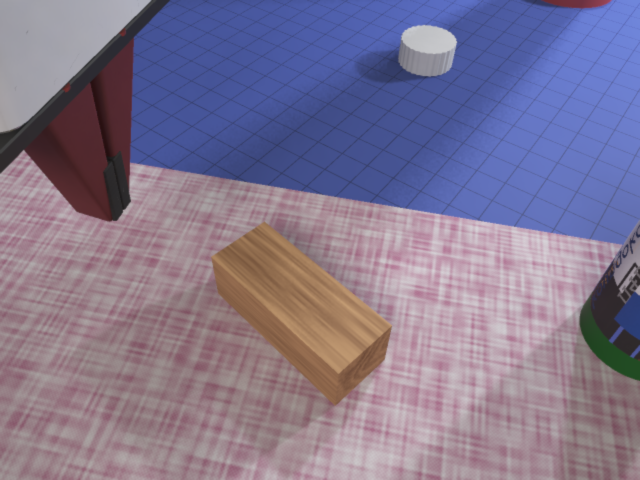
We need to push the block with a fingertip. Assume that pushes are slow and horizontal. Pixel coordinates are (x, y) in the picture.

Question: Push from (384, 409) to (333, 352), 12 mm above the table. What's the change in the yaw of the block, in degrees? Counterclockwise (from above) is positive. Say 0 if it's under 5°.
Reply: 0
